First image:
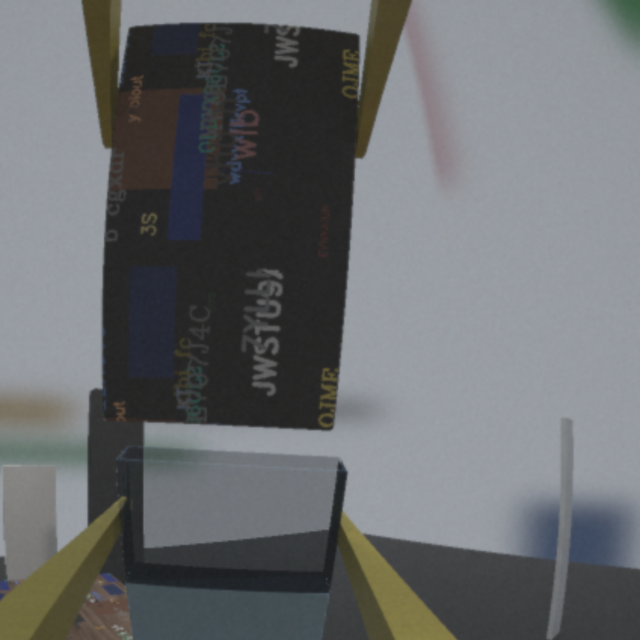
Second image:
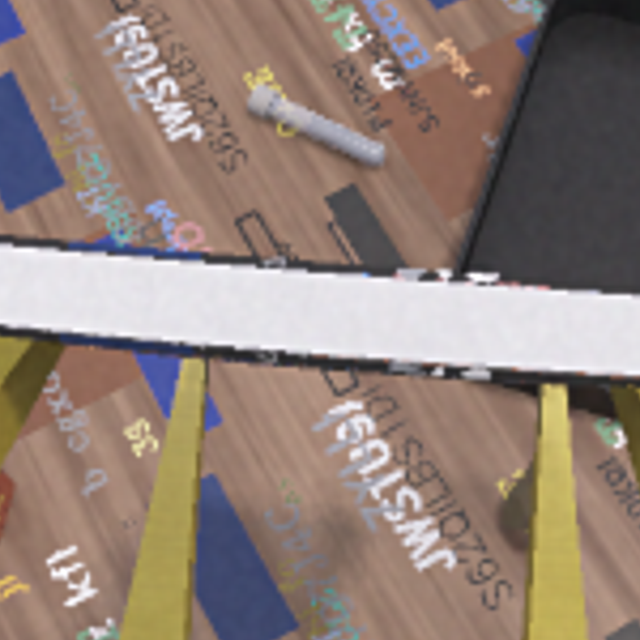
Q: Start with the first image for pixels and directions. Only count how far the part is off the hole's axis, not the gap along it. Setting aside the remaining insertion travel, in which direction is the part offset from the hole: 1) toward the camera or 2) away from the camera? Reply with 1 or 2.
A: 1
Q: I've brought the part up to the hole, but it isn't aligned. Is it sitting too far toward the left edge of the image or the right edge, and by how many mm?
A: The left edge, 4.3 mm
